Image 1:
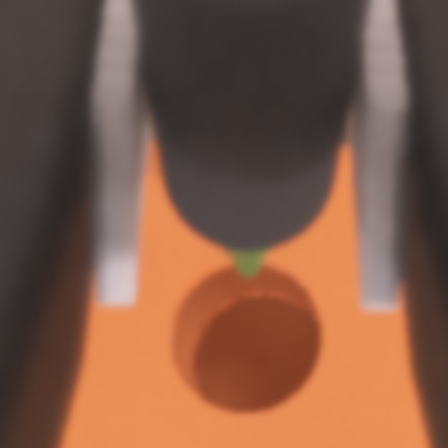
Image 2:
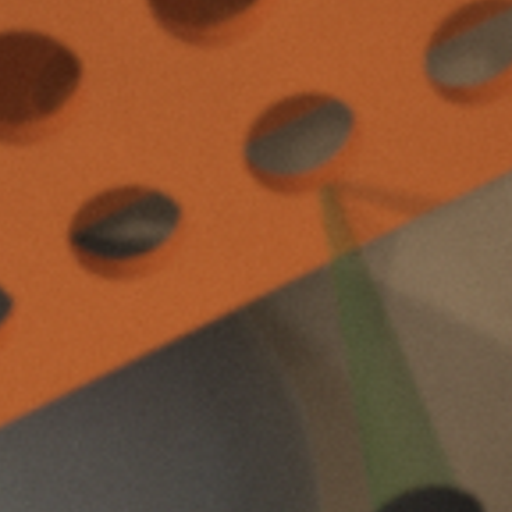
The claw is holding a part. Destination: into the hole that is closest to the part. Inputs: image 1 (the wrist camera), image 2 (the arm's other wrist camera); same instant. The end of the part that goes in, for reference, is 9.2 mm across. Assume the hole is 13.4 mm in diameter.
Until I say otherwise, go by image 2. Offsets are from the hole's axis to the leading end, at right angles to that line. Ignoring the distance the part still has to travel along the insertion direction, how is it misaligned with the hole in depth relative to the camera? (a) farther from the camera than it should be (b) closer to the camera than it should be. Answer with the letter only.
a

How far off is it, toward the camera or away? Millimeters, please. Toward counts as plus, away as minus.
-5.7 mm

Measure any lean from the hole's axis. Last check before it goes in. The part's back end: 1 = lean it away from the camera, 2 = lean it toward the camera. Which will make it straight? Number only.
2

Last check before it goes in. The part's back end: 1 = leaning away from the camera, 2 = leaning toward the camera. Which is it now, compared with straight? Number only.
1

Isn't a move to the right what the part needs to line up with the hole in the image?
No

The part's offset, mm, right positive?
0.6 mm

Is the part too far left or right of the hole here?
right

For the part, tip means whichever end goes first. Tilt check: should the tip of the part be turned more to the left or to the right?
left

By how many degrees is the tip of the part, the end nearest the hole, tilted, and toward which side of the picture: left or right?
3° to the right

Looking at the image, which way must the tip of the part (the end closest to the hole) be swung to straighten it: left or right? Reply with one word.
left
